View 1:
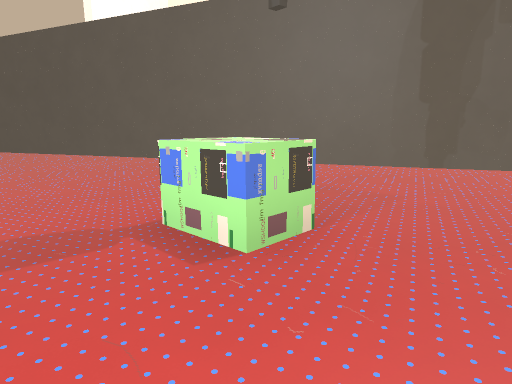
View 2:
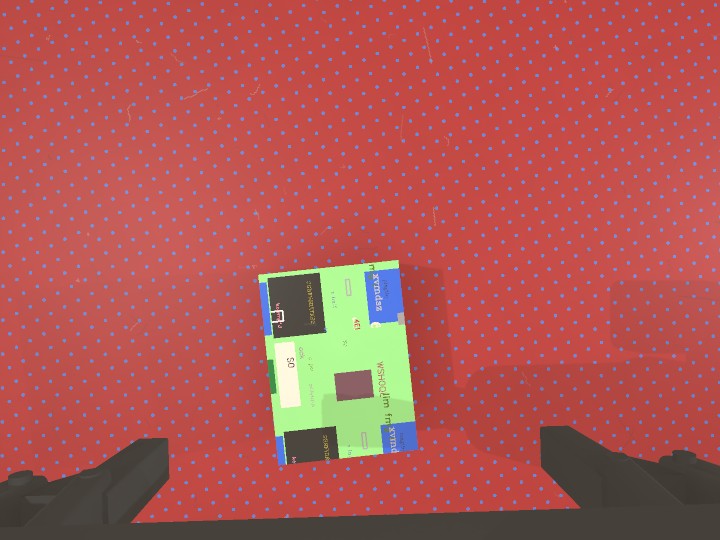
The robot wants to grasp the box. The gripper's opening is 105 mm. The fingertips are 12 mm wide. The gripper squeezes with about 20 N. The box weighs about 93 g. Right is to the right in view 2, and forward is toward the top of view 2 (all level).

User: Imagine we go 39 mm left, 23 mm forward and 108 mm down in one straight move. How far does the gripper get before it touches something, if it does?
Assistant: About 105 mm
